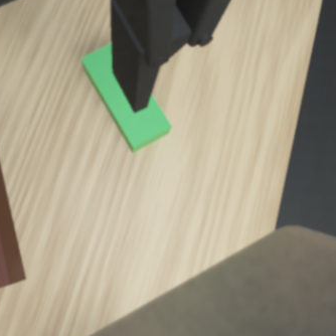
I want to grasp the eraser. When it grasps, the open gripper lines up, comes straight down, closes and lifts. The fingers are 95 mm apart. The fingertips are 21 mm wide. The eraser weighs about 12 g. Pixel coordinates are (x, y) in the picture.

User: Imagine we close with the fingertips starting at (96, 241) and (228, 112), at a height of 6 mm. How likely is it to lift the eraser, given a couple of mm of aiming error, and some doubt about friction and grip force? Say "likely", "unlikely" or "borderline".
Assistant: unlikely
